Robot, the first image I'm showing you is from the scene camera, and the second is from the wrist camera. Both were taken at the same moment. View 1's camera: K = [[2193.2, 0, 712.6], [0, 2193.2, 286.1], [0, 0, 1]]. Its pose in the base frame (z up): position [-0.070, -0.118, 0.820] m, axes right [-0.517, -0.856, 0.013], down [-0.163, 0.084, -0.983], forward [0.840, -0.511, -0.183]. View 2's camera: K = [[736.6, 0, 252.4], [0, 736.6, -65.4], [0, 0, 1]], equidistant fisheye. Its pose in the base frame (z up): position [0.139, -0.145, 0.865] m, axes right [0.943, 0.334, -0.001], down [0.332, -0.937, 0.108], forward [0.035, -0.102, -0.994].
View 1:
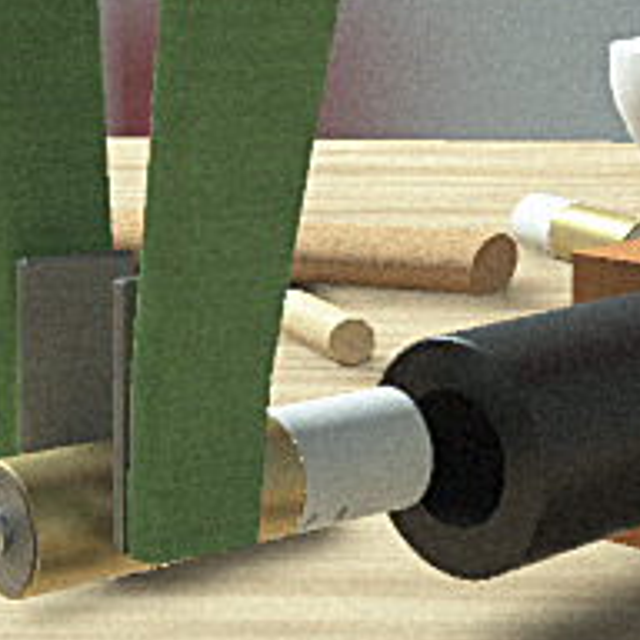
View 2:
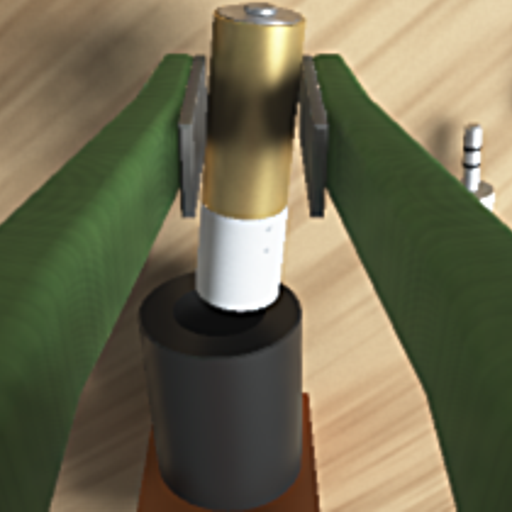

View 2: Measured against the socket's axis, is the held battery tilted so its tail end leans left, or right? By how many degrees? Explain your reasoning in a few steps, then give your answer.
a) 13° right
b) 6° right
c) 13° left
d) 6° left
Tip at [236, 288]
50 mm back along its center line: [260, 13]
If it were straight, that would be at [224, 12]
The difference has a component of 35.3 px right
At about 6.51 px/mm, that's 35.3 / 6.51 = 5.4 mm
Its tail end leans asin(5.4 / 50) = 6° that way, so its tip points left
Answer: b
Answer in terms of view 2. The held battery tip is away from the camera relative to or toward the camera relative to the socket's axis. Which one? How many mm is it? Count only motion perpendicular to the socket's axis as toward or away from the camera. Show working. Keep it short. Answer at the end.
View 2: tip at [236, 288], socket at [219, 309]
View 1: tip at [395, 447], socket at [453, 459]
Let g be the gap along the axis, d the offset away from view 2's camera, and s the offset to the right in view 2
s ≈ 3.3 mm
In view 2 it looks 3.6 mm out along the axis: 0.82 g + 0.58 d - 0.01 s = 3.6
In view 1 it looks -3.2 mm across the axis (down is positive): 0.95 d - 0.3 s = -3.2
Solving: g = 6.1 mm, d = -2.3 mm
Answer: Toward, 2.3 mm
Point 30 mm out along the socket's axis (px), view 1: [257, 515]
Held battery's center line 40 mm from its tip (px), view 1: [89, 512]
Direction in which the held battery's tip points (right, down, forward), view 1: [0.69, -0.12, 0.71]
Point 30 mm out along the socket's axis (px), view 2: [210, 162]
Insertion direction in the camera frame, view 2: [0.03, 0.99, 0.11]
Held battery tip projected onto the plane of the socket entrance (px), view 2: [238, 315]
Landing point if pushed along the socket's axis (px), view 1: [432, 437]
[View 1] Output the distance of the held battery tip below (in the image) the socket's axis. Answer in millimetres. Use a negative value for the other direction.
-3.2
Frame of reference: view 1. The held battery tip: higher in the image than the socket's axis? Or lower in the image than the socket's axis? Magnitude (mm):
Higher, 3.2 mm
